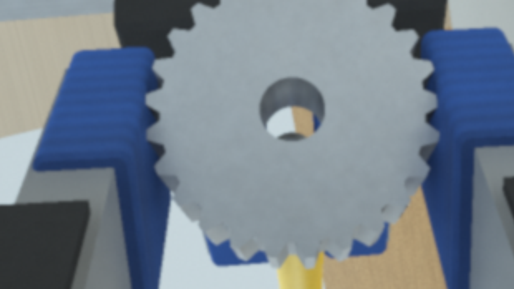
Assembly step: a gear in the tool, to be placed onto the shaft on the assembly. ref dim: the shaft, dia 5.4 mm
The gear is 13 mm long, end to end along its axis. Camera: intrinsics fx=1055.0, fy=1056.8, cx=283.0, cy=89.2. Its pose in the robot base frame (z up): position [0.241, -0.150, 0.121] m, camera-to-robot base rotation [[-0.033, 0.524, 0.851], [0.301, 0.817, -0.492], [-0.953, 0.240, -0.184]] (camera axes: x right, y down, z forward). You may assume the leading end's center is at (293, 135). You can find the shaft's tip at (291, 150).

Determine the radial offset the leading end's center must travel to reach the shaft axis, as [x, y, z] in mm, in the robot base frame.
[0.1, 0.1, 0.4]
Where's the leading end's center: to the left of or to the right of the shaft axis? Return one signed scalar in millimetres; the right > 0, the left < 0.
0.4
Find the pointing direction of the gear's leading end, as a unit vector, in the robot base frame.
[0.95, -0.27, -0.14]
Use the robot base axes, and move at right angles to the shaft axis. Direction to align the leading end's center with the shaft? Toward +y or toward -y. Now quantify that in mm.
+y, 0.1 mm
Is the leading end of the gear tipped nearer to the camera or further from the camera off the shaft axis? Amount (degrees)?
Further, 10°
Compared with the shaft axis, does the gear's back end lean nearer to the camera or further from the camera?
Nearer
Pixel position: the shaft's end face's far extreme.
(290, 137)
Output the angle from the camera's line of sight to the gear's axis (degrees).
12°
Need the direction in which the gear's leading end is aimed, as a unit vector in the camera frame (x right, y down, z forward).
[0.02, 0.25, 0.97]
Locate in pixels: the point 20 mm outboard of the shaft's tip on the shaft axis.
(286, 77)
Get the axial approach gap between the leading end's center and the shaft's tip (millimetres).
4.1 mm
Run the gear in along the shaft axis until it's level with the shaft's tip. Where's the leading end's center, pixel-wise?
(294, 148)
